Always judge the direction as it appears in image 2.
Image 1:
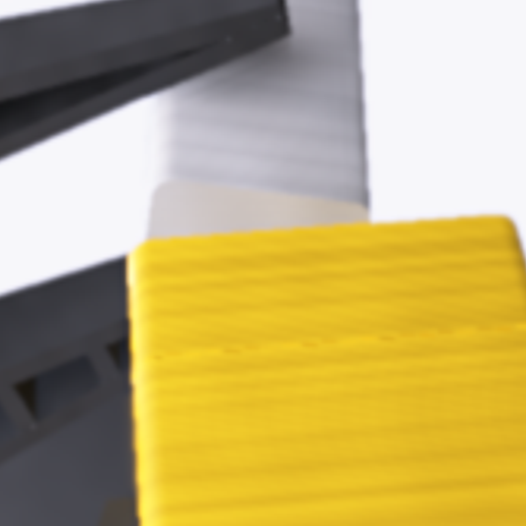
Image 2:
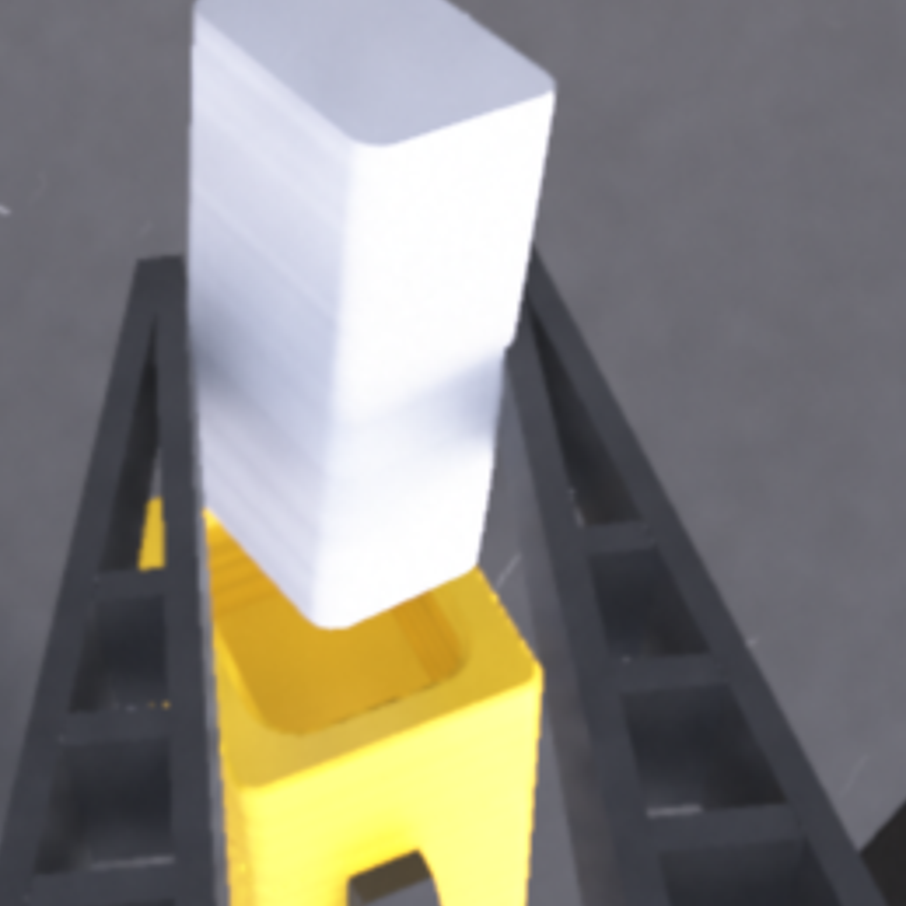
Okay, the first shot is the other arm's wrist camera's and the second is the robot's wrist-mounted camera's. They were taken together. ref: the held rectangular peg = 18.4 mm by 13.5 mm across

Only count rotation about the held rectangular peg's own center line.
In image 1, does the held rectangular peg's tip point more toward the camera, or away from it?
Toward

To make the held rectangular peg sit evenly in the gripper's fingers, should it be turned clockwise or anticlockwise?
Clockwise
